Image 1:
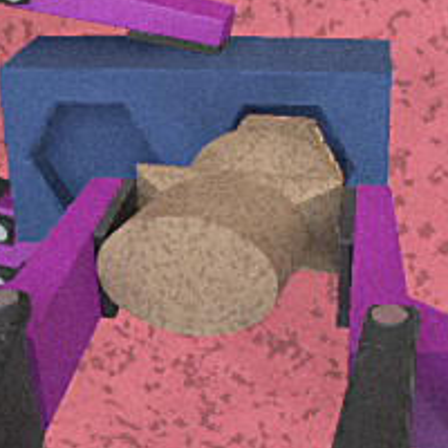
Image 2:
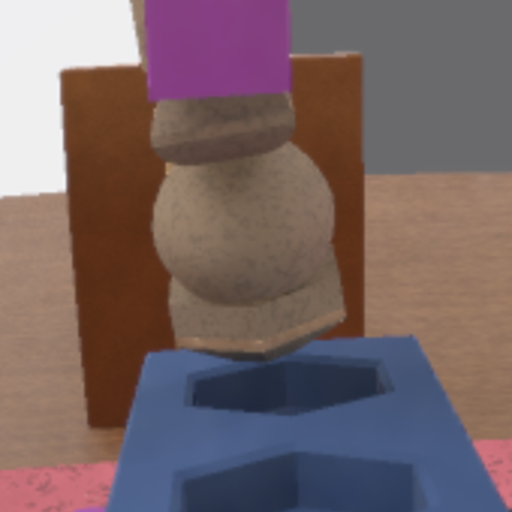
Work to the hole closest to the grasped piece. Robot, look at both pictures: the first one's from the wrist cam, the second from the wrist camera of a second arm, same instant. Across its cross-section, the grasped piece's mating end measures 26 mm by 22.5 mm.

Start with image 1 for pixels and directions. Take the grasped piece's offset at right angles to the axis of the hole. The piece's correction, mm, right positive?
-1.0 mm

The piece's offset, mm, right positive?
1.0 mm

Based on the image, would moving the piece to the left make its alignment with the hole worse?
No

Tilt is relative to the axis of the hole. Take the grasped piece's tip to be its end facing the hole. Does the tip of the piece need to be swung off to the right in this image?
No.

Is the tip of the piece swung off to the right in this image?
Yes.

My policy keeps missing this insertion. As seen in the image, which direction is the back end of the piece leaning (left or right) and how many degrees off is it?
Left, 10 degrees

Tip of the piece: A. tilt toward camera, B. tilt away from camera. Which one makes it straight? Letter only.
A

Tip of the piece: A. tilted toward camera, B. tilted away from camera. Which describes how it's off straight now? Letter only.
B

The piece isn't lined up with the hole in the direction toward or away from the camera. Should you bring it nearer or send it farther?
Farther

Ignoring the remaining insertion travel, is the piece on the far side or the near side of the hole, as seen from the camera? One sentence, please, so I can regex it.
It is on the near side.

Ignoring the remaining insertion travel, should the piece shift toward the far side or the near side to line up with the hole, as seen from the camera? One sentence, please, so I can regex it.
It should shift toward the far side.
